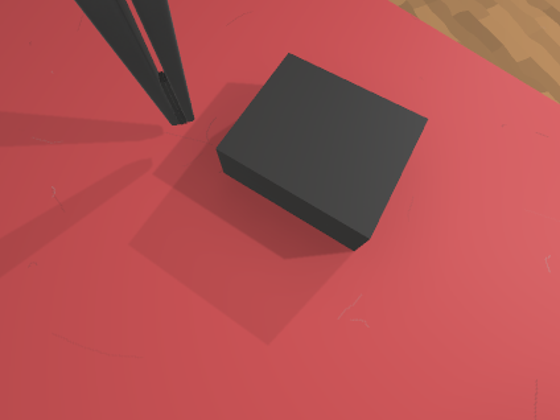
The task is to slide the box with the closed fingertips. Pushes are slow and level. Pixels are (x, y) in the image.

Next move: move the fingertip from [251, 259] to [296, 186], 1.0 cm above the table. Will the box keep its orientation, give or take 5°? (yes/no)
yes
